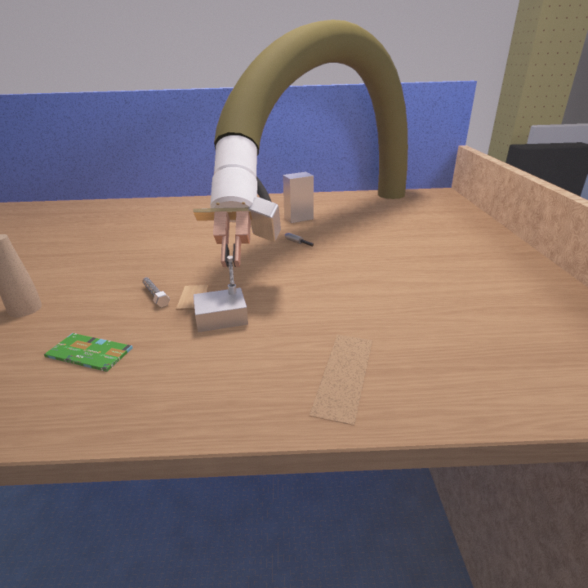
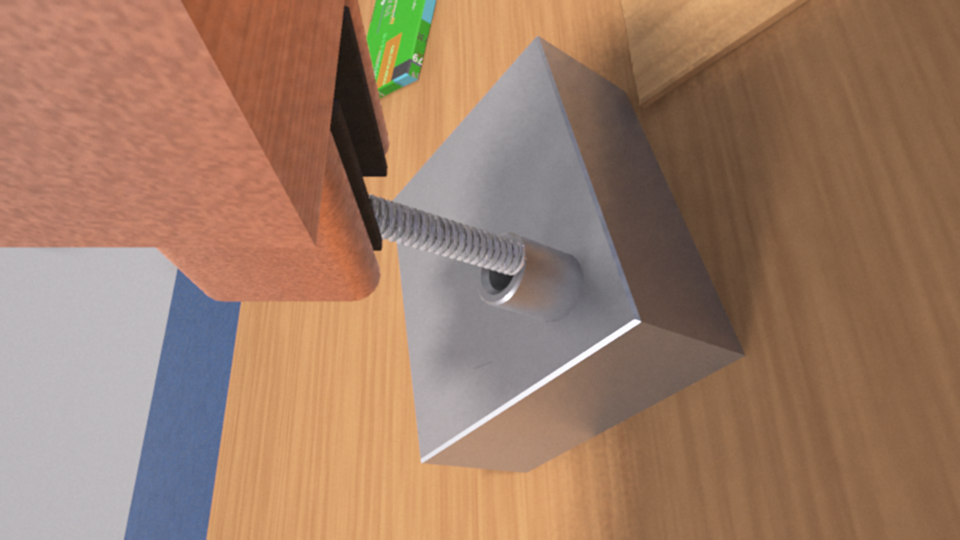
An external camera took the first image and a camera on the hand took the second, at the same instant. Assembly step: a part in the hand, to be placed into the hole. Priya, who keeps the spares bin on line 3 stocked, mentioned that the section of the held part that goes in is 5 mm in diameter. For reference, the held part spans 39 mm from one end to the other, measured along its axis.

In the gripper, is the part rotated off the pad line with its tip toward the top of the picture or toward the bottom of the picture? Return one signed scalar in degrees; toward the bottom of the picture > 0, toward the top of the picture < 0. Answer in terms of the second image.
-1.8
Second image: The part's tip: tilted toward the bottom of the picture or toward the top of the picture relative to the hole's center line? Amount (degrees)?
2.1° up
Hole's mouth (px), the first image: (231, 285)
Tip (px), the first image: (232, 283)
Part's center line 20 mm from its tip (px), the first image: (231, 270)
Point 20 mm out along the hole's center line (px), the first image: (230, 271)
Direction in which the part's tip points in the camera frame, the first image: [-0.01, 0.86, 0.51]
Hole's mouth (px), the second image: (498, 267)
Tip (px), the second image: (515, 258)
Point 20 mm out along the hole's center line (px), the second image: (378, 227)
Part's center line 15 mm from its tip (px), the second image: (426, 231)
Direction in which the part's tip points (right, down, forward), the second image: [0.79, 0.22, 0.58]
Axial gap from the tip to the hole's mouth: 0.2 mm
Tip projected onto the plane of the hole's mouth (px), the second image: (516, 259)
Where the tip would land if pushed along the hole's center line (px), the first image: (232, 283)
